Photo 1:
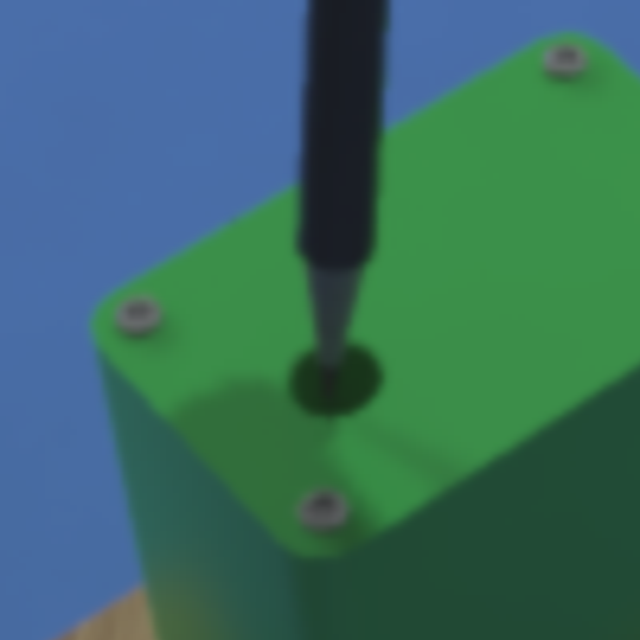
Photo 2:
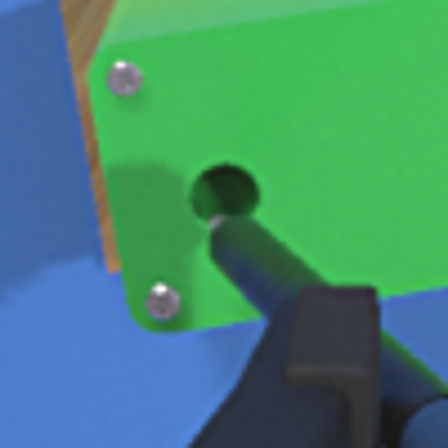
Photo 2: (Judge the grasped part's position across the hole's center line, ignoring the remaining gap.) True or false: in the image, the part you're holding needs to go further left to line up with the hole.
False
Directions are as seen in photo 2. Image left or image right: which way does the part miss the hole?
Image left
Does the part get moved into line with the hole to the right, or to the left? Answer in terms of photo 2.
right
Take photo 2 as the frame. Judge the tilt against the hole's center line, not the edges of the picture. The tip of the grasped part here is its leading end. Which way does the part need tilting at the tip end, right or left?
Right
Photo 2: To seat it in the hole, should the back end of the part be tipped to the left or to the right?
left
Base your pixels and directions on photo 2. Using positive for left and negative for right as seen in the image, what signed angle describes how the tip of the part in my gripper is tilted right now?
12°
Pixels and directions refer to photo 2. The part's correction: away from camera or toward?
Toward the camera.
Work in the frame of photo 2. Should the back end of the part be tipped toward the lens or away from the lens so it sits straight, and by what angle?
Away from the lens, 7°
